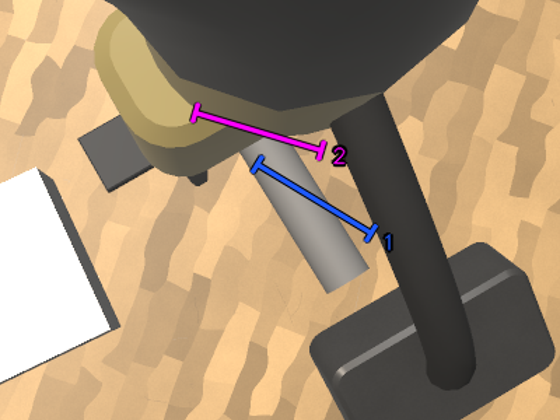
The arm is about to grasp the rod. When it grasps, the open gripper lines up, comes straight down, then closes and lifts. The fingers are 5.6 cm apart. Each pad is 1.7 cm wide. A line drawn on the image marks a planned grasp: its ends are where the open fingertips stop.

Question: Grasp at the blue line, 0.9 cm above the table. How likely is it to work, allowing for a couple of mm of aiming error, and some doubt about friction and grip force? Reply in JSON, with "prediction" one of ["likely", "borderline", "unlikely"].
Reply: {"prediction": "unlikely"}
